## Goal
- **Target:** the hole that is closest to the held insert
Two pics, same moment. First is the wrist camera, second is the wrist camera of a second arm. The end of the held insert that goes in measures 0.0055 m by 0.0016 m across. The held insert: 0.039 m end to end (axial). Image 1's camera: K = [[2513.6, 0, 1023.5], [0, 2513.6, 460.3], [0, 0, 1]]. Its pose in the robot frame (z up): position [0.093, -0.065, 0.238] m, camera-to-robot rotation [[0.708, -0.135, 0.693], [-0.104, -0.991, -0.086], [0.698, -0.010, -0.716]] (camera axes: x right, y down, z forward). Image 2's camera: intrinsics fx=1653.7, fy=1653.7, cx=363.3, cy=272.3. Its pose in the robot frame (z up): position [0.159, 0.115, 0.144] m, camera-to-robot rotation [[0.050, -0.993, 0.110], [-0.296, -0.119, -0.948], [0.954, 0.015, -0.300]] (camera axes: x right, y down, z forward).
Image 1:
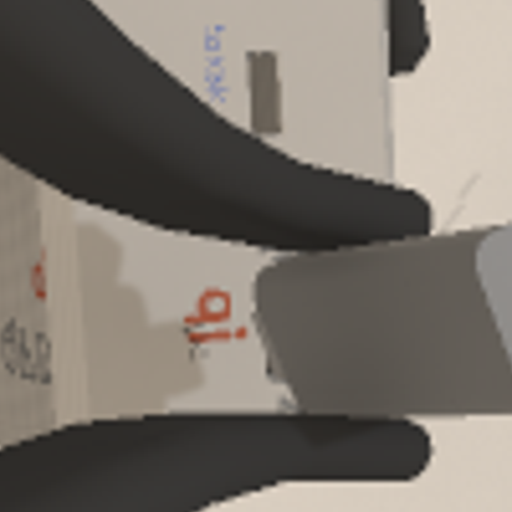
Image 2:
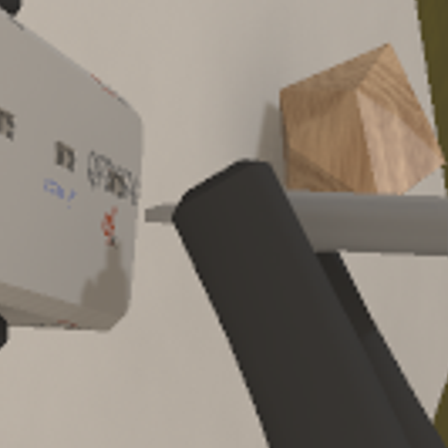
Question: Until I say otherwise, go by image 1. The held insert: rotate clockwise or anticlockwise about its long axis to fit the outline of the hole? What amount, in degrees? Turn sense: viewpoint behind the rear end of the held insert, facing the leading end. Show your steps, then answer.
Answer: Across its leading end, its midline runs from [258, 309] to [285, 376]
Matched to the hole, that would run from [267, 307] to [276, 378]
So it's rolled about 16° anticlockwise
So: Clockwise, 16°
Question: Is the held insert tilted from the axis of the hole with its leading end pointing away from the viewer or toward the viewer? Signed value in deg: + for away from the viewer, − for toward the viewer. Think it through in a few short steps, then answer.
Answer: Leading end at [271, 343]
30 mm back along its center line: [469, 323]
If it were straight, that would be at [483, 385]
The difference has a component of 23.3 px toward the viewer
At about 12.68 px/mm, that's 23.3 / 12.68 = 1.8 mm
Its rear end leans asin(1.8 / 30) = 3° that way, so its leading end points away from the viewer
So: 3
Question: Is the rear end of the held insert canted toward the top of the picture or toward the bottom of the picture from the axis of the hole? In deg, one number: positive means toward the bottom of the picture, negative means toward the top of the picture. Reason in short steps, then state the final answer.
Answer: Leading end at [271, 343]
30 mm back along its center line: [469, 323]
If it were straight, that would be at [483, 385]
The difference has a component of 57.9 px toward the top of the picture
At about 14.67 px/mm, that's 57.9 / 14.67 = 3.9 mm
Its rear end leans asin(3.9 / 30) = 7° that way, so its leading end points toward the bottom of the picture
So: -7
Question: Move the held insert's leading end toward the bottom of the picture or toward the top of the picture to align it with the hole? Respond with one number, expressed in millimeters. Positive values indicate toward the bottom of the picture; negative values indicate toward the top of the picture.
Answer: -0.9
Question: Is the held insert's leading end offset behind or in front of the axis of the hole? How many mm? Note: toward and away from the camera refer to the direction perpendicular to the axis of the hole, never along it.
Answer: In front, 3.1 mm
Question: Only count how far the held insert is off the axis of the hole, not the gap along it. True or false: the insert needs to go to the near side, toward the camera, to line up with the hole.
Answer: False
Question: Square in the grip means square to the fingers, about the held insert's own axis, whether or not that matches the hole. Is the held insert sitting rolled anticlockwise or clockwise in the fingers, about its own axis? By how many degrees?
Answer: Anticlockwise, 24°
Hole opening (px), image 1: [279, 332]
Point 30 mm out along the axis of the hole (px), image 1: [485, 372]
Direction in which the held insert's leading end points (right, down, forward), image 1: [-0.67, 0.01, 0.74]
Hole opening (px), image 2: [117, 184]
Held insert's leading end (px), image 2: [154, 212]
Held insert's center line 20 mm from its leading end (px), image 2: [308, 219]
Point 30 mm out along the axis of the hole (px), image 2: [358, 194]
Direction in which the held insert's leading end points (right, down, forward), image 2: [-0.95, -0.05, 0.31]
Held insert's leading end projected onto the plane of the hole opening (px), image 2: [114, 211]
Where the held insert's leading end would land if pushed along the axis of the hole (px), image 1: [241, 336]
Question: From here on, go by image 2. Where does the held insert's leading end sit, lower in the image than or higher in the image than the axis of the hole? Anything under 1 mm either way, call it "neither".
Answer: Lower
